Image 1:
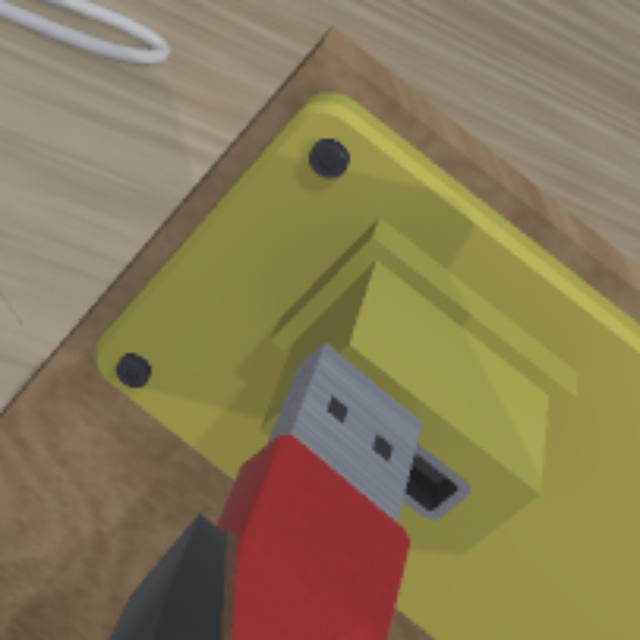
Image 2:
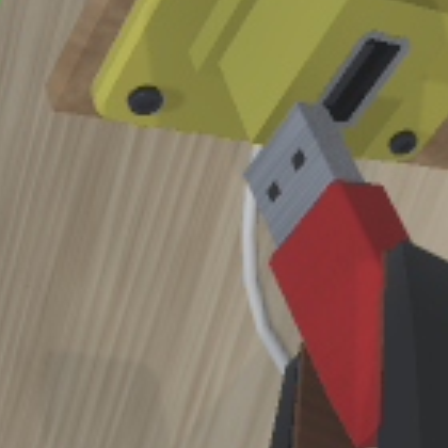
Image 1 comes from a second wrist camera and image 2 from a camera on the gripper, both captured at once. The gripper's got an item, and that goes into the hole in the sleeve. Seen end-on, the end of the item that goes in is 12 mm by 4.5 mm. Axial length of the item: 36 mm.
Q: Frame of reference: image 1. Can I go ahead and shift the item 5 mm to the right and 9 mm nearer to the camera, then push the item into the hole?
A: No. That move goes the wrong way. Tilt the item's back end 3° nearer to the camera, pivoting on its tip. Turn it 2° anticlockwise, as seen from its back end. Move the item 5 mm to the right and 9 mm further from the camera. Then slide it straight in.
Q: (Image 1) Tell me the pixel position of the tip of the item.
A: [360, 392]
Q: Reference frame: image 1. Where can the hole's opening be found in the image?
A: [396, 461]
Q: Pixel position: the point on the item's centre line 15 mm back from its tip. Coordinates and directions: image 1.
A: [316, 528]
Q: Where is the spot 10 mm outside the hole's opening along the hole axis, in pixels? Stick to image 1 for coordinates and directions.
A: [375, 547]
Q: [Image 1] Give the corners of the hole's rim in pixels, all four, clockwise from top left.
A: [332, 435], [360, 409], [460, 487], [430, 512]
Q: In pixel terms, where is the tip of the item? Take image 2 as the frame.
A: [283, 139]
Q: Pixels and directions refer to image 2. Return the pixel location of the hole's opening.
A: [357, 81]
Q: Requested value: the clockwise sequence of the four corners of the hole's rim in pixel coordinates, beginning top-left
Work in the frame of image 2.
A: [368, 37], [403, 45], [346, 122], [312, 117]
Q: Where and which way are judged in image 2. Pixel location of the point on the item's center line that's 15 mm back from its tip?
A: [333, 243]
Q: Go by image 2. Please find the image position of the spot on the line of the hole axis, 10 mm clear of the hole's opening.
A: [388, 147]
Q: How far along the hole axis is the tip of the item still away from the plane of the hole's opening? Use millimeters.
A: 2 mm
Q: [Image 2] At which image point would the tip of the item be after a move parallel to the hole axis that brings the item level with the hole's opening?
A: [277, 125]
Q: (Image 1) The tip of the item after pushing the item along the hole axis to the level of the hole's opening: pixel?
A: [365, 375]
